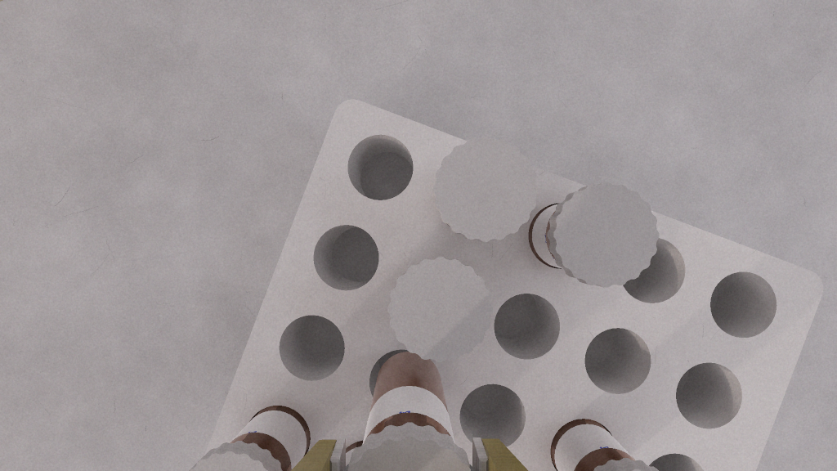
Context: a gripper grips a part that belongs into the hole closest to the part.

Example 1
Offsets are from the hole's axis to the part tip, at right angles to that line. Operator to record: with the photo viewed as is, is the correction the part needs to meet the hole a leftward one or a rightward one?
Leftward
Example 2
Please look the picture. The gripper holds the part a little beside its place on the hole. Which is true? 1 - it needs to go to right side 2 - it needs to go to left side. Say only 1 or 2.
2
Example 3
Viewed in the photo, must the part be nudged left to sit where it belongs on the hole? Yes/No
Yes
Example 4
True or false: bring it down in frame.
True
